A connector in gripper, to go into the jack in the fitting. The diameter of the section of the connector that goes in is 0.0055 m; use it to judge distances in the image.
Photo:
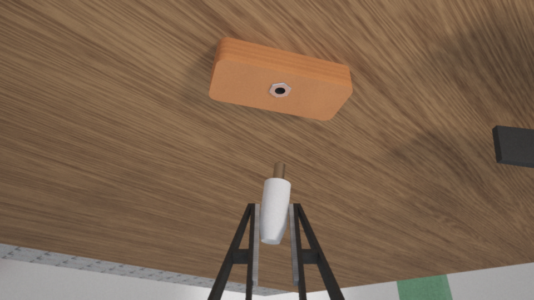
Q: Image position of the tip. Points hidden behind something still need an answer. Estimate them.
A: (280, 163)
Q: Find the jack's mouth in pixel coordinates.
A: (280, 90)
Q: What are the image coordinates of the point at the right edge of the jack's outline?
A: (285, 90)
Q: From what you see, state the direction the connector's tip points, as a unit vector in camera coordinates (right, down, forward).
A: [0.12, -0.86, 0.50]
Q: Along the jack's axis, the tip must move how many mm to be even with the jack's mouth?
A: 44.8 mm
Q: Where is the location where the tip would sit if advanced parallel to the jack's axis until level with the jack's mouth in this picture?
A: (278, 91)
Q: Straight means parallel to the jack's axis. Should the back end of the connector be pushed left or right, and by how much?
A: Right, 7°
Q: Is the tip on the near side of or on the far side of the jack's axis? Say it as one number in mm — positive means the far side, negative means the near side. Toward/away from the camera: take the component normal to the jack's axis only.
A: 0.7
